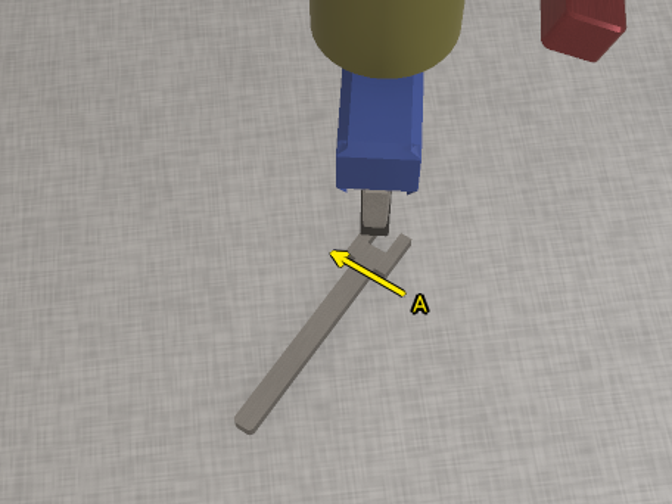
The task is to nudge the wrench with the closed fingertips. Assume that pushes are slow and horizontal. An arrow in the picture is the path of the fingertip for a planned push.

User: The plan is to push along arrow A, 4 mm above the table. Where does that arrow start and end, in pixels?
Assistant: From [402, 293] to [333, 253]

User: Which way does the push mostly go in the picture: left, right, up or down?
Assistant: left

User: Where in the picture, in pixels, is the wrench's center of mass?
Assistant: [326, 316]

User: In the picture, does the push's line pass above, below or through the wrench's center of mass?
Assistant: Above it

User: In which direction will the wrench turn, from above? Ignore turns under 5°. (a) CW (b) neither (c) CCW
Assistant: c
